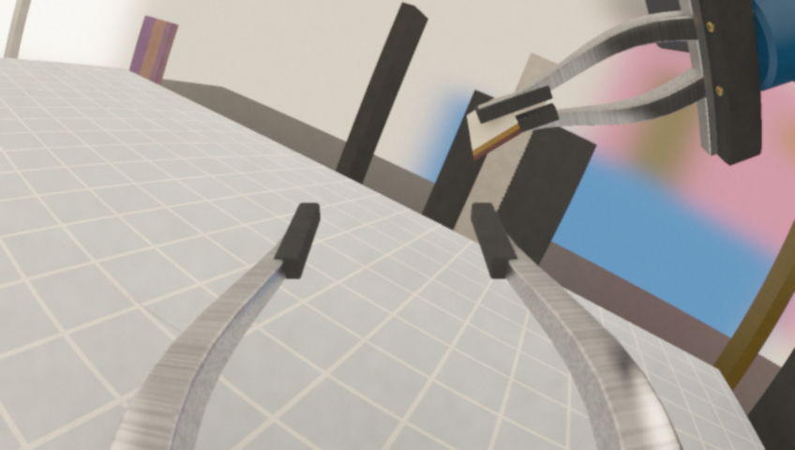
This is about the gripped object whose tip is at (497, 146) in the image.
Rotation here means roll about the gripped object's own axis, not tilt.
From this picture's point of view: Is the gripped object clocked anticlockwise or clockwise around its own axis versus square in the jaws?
anticlockwise
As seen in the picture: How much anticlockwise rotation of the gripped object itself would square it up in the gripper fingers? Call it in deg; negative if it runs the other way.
-13
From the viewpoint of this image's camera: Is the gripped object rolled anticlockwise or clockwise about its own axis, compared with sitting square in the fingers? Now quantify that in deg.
anticlockwise, 13°
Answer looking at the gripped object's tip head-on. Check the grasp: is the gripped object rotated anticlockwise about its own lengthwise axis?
yes
